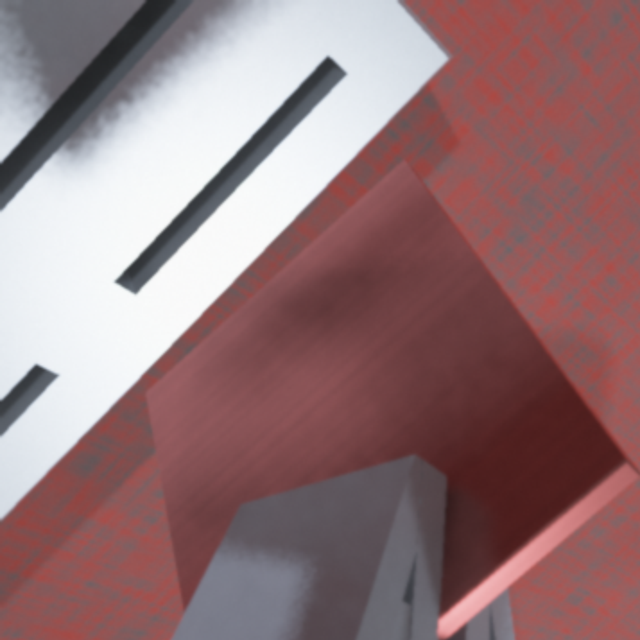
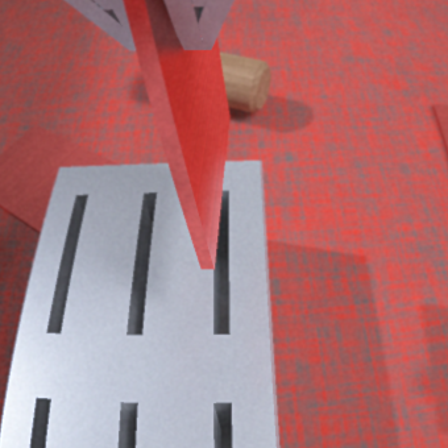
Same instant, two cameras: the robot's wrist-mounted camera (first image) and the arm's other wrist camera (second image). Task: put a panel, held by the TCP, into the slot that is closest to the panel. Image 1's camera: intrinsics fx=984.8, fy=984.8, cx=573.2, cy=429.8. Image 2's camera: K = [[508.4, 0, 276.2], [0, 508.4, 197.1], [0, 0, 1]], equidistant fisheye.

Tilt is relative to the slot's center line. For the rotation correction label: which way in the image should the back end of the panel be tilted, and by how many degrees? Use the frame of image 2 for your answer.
Right, 5°
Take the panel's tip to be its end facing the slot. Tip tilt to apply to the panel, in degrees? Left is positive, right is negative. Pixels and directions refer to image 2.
+5°
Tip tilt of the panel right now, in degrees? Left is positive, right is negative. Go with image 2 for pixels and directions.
-5°
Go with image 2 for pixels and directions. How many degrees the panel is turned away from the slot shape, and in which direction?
4° clockwise
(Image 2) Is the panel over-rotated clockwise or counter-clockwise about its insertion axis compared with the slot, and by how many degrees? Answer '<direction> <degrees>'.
clockwise 4
